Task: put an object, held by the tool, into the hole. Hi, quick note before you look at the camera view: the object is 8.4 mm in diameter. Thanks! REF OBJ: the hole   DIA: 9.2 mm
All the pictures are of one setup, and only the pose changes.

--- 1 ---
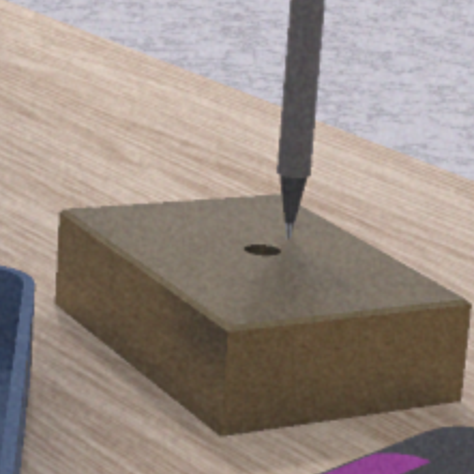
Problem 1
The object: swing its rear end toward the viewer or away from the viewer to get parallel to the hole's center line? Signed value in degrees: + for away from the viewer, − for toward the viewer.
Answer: -0.7

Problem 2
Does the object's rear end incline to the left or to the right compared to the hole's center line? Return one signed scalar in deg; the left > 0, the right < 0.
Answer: 0.0

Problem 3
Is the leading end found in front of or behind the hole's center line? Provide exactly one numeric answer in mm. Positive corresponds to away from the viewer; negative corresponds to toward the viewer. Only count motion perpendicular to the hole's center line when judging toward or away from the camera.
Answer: 10.6
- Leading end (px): (288, 238)
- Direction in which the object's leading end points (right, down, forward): [-0.11, 0.96, 0.27]

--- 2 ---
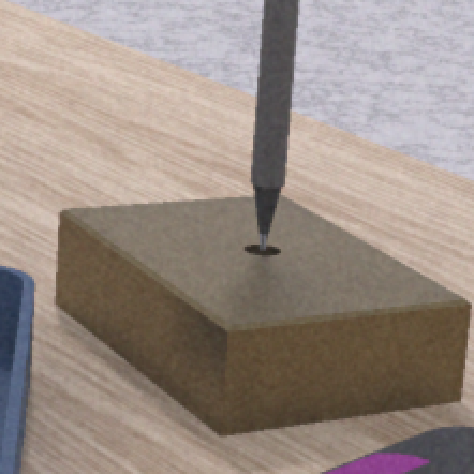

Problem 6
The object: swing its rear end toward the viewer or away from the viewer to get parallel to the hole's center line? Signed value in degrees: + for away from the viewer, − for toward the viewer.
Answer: 0.0

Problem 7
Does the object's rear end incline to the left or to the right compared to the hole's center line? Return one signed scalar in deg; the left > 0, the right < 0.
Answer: 0.0

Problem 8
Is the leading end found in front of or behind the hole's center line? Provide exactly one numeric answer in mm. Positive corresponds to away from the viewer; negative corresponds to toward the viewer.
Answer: 0.0
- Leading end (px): (262, 249)
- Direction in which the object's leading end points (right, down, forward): [-0.11, 0.95, 0.28]

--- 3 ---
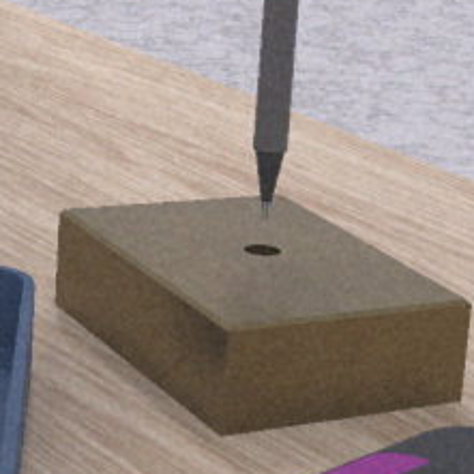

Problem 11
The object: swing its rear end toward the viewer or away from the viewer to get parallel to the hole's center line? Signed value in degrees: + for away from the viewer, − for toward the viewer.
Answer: -8.6

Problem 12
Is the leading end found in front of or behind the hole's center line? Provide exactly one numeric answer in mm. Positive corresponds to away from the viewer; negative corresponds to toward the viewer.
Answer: 0.0
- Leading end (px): (264, 219)
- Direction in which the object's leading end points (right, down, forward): [-0.09, 0.99, 0.13]
